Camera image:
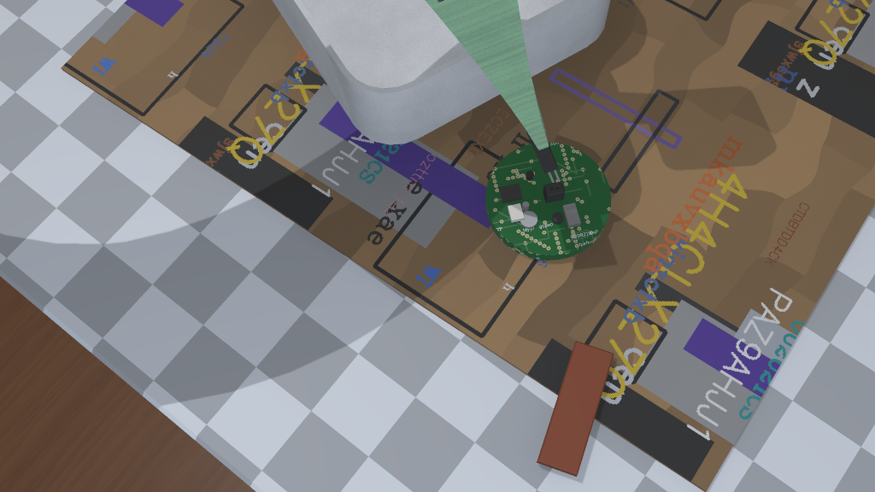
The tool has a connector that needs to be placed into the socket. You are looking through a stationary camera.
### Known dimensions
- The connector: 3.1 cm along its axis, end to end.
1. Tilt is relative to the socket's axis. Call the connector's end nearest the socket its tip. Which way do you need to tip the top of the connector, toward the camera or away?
toward

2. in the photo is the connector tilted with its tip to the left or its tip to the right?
right
